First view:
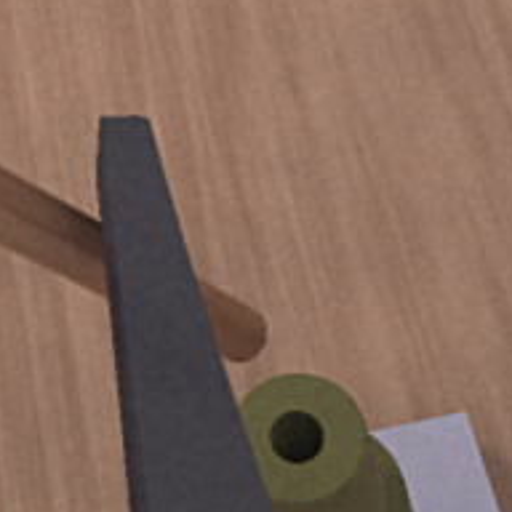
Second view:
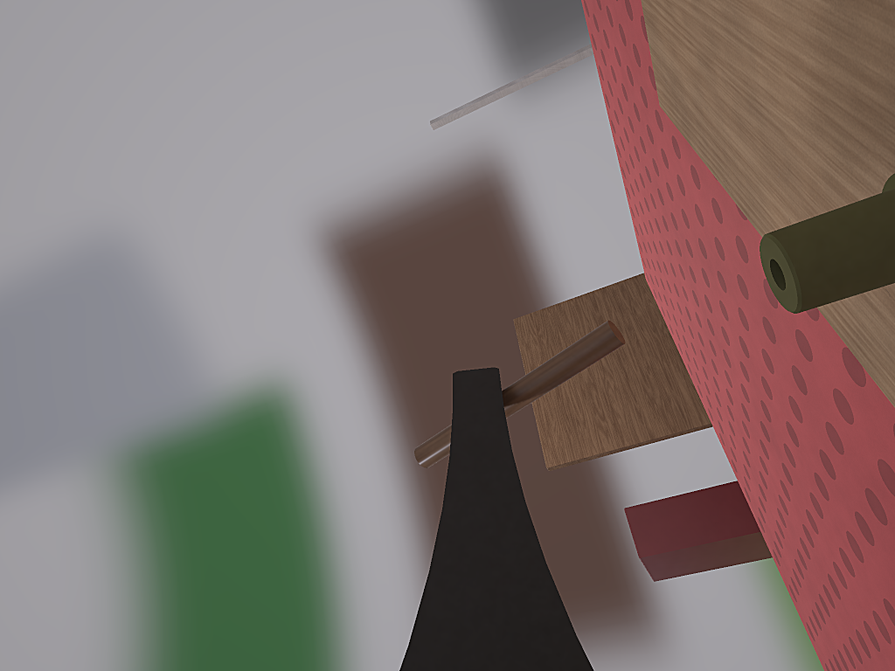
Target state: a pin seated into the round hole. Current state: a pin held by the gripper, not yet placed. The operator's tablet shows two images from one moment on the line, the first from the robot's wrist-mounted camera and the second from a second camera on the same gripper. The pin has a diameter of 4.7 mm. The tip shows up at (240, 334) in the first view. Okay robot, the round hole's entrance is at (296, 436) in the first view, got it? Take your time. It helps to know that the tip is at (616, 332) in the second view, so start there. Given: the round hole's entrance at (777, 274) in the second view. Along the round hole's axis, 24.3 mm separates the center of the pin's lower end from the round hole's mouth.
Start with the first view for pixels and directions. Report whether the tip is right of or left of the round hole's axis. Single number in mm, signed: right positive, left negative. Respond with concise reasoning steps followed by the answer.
Tip at (240, 334), round hole at (296, 436)
Gap along the axis ≈ 24.3 mm
Pushed straight in, it lands at (285, 437)
Its miss has a component of 10.5 px left
Scale that way ≈ 10.91 px/mm
Offset = 10.5 / 10.91 = 1.0 mm
So: -1.0

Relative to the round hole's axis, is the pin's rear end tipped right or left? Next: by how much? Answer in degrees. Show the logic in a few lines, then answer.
Tip at (240, 334)
30 mm back along its center line: (26, 219)
If it were straight, that would be at (161, 152)
The difference has a component of 152.4 px left
At about 15.19 px/mm, that's 152.4 / 15.19 = 10.0 mm
Its rear end leans asin(10.0 / 30) = 19° that way, so its tip points right
So: left, 19°
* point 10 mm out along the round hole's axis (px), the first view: (280, 397)
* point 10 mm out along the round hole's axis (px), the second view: (707, 297)
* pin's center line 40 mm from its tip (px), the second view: (441, 445)
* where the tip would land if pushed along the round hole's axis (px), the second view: (777, 278)
